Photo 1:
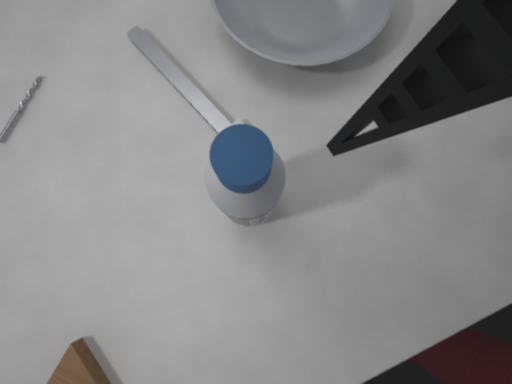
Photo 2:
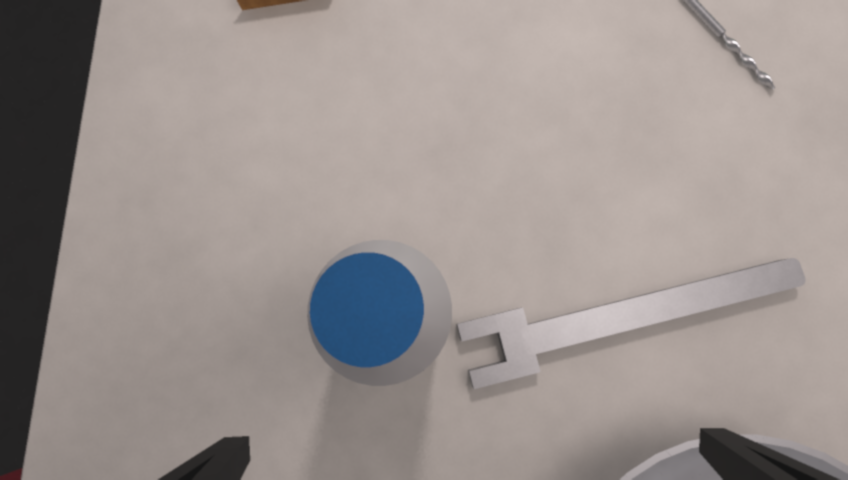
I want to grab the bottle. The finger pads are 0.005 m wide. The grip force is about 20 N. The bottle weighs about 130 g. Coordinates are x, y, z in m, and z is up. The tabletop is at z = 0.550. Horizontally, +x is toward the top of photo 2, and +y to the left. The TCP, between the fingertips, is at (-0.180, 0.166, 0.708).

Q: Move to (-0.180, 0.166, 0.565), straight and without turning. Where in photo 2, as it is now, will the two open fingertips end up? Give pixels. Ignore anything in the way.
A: (351, 371) and (534, 368)

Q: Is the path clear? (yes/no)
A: no

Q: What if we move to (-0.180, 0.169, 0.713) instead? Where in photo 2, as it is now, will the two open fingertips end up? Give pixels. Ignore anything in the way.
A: (224, 455) and (699, 447)
